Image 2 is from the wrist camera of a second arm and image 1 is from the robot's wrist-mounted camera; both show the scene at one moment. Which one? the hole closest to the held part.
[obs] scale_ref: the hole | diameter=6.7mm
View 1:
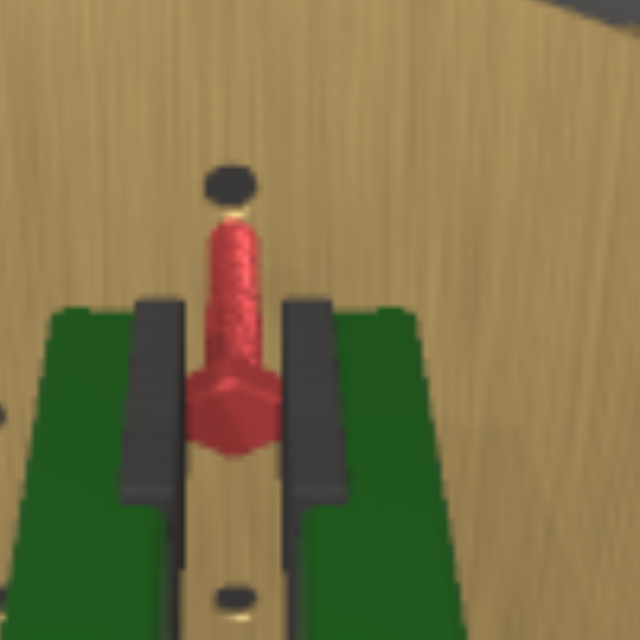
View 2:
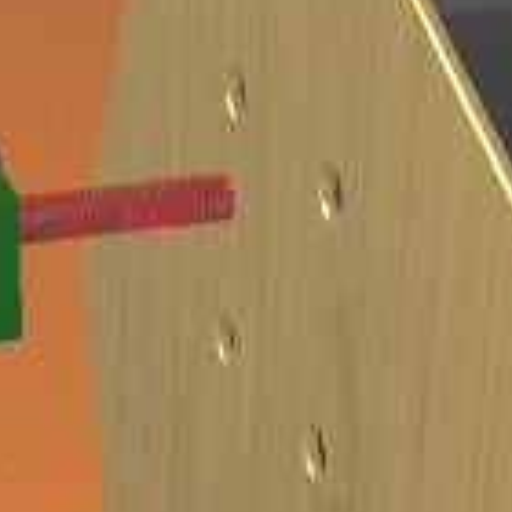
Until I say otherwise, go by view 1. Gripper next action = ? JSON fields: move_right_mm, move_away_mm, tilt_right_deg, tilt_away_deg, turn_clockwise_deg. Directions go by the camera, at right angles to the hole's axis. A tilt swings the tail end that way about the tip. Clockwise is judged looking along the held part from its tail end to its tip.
{"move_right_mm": 0.0, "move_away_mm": 0.7, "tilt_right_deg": 2, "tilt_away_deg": -2, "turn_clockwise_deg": 0}
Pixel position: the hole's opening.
[230, 190]
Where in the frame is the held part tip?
[233, 240]
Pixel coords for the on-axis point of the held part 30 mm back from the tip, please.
[233, 403]
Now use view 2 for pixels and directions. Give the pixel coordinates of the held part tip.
[227, 196]
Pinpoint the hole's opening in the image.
[330, 192]
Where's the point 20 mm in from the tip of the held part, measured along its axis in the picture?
[62, 215]
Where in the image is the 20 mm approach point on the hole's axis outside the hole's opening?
[170, 207]
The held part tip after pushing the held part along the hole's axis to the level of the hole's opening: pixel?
[330, 186]
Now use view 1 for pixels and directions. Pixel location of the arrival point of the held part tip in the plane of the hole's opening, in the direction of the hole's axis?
[230, 184]
